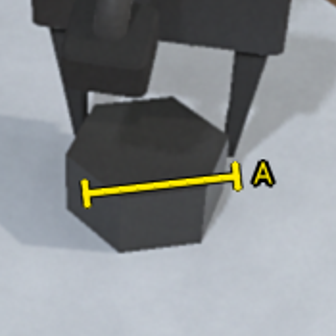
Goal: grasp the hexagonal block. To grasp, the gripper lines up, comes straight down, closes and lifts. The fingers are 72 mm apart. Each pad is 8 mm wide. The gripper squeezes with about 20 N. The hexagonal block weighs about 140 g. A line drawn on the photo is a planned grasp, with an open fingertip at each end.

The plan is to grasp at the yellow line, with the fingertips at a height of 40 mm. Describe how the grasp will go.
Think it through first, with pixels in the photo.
Open fingertips: (86, 193) and (236, 176)
Way in: clear.
Between the pads: nothing. They close 3 mm short of it.
Answer: The fingers miss it, and close on air.
